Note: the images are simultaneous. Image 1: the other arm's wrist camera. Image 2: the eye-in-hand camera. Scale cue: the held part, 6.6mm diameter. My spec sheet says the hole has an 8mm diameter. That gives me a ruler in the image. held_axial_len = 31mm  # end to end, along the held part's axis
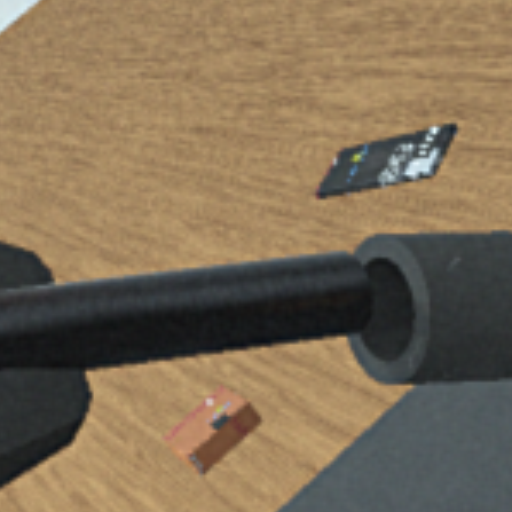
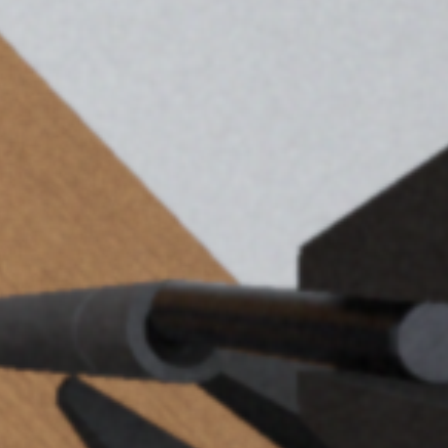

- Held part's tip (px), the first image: x=349, y=292
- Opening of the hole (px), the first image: x=382, y=309
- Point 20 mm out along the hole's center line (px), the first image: x=129, y=317
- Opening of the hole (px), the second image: x=181, y=331
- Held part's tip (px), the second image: x=179, y=310
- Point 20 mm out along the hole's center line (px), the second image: x=321, y=330
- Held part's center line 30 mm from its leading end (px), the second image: x=424, y=339
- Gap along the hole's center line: 0.1 cm
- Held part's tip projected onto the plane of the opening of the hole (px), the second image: x=171, y=311
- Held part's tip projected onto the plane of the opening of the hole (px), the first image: x=366, y=291

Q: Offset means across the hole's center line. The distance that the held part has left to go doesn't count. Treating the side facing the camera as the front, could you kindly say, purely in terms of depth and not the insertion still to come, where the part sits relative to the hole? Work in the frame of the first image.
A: Behind it

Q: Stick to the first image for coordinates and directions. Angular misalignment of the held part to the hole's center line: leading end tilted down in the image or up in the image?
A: Up

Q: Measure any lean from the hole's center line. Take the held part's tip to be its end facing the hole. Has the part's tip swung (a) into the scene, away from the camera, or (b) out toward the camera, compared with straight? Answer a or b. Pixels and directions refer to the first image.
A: a

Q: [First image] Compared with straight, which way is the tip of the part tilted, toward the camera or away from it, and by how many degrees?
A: Away from the camera, 2.9°

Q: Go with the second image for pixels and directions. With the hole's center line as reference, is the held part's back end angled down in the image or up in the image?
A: Down

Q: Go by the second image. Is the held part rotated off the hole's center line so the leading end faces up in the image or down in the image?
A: Up
